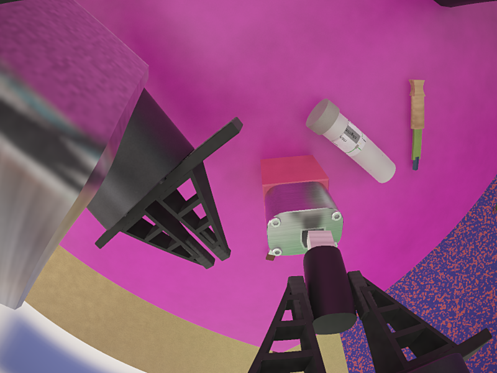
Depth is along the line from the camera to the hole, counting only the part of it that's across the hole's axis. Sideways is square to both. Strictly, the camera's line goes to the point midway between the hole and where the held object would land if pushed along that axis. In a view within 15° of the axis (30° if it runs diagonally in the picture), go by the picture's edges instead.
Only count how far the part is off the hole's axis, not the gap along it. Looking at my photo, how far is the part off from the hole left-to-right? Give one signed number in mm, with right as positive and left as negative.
+2.8 mm
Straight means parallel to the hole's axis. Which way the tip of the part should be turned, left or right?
It should be turned to the left.
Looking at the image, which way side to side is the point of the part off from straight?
Right
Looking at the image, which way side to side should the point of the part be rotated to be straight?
Left
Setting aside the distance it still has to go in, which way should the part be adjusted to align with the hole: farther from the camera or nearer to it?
Farther
